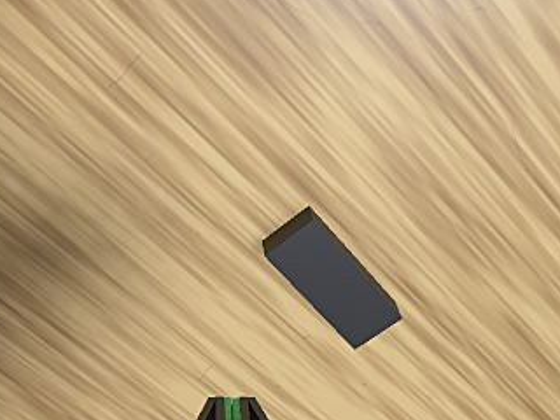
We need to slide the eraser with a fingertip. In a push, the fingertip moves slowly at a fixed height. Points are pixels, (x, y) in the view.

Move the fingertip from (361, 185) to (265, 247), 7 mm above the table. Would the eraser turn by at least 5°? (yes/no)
yes

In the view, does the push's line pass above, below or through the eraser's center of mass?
Above it

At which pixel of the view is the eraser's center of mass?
(332, 279)

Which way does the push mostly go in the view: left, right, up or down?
left
